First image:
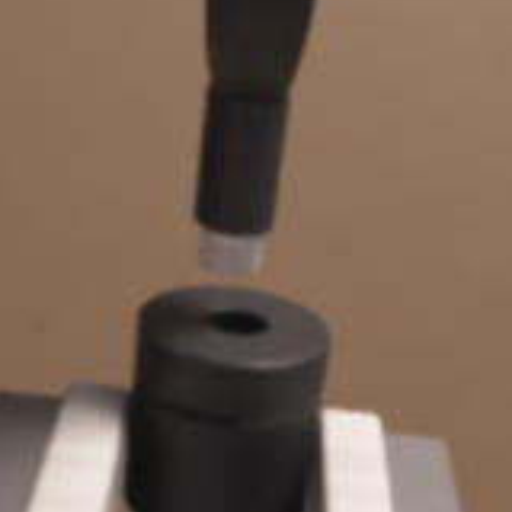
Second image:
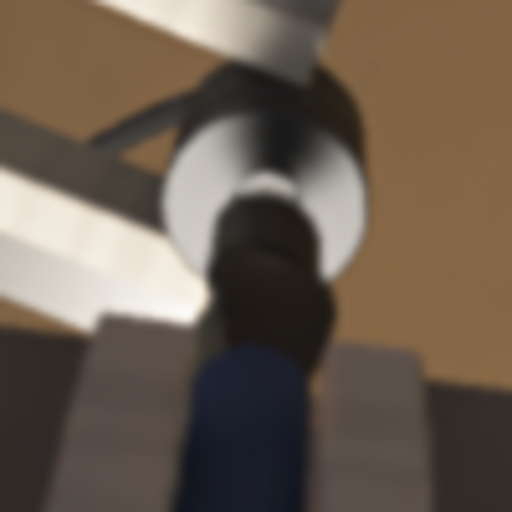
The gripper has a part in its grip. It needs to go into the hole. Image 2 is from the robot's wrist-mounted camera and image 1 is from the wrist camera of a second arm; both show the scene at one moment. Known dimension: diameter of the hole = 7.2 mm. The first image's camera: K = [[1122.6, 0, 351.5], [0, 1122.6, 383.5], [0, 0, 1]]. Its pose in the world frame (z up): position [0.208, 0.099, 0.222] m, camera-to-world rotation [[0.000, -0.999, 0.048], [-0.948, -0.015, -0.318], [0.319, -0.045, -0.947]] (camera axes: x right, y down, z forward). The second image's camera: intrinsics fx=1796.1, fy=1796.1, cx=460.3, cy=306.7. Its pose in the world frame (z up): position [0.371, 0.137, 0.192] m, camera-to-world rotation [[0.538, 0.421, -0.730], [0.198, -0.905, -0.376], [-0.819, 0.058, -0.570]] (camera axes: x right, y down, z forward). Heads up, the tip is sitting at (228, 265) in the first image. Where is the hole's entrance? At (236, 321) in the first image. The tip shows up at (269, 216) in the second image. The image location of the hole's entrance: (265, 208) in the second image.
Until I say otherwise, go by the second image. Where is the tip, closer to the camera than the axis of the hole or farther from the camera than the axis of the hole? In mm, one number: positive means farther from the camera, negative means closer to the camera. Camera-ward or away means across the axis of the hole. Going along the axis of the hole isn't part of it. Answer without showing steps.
-1.5
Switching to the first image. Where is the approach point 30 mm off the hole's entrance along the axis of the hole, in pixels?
(270, 42)
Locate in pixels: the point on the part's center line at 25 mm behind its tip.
(256, 26)
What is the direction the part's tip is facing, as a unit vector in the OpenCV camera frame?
[-0.16, 0.89, 0.43]
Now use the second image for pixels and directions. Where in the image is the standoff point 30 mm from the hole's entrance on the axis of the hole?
(252, 325)
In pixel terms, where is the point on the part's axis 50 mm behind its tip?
(246, 451)
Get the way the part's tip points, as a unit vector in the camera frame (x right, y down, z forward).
[-0.06, -0.39, 0.92]
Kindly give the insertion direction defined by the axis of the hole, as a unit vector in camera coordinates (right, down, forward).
[-0.06, -0.39, 0.92]
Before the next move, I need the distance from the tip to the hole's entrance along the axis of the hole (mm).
6.3 mm
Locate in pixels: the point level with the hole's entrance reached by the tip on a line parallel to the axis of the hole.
(272, 195)
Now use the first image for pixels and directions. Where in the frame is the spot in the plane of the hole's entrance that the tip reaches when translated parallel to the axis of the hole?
(221, 319)
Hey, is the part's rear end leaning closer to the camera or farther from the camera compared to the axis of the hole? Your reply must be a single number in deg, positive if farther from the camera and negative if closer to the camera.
0
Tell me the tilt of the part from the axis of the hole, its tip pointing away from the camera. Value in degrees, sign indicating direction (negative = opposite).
0
